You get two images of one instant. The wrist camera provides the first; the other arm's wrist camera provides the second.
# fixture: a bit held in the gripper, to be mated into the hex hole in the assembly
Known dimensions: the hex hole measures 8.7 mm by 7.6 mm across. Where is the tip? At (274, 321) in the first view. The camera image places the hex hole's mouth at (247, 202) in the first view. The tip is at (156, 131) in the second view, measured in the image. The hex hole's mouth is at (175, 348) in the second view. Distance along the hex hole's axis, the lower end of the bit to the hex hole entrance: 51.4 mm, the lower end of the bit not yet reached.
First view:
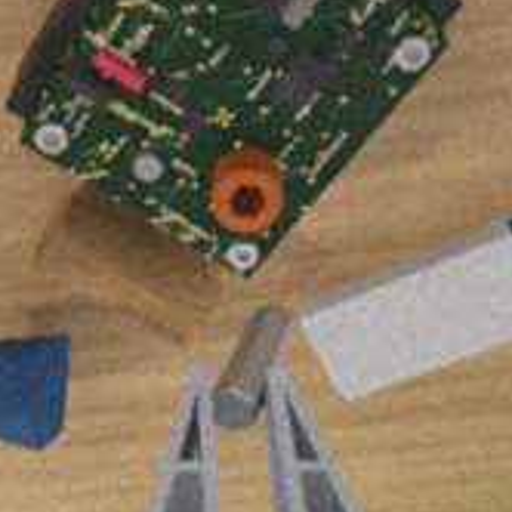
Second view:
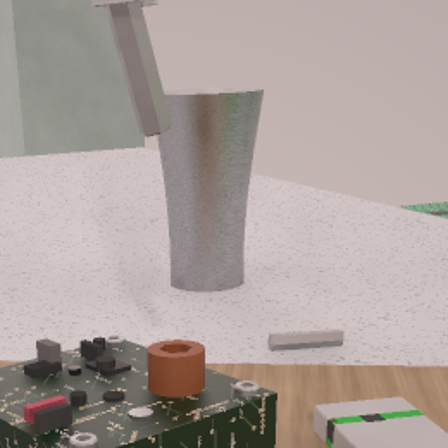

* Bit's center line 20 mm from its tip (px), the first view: (251, 371)
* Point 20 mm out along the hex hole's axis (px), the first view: (250, 250)
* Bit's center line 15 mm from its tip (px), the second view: (138, 63)
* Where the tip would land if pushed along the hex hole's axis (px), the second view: (161, 343)
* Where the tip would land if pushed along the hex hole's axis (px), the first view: (262, 182)
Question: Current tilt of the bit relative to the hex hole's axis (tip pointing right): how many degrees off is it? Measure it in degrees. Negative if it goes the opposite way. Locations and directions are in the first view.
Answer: 12.7
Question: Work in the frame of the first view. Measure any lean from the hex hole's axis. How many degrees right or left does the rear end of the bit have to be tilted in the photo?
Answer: 12.7° right.
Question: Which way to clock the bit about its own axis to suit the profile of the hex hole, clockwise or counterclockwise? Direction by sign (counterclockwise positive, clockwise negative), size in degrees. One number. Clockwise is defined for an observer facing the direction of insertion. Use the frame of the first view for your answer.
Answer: 22.5
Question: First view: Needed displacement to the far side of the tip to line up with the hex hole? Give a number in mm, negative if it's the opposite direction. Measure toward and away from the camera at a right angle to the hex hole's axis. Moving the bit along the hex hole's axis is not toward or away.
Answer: 4.3
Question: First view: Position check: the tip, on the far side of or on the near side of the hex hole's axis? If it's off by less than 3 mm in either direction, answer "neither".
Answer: Near side
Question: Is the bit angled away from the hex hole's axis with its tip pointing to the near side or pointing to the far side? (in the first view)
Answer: Far side
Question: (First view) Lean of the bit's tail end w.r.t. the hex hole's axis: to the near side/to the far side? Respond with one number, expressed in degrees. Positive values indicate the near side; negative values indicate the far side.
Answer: 12.4
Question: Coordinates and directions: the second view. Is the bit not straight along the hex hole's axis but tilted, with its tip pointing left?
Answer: No
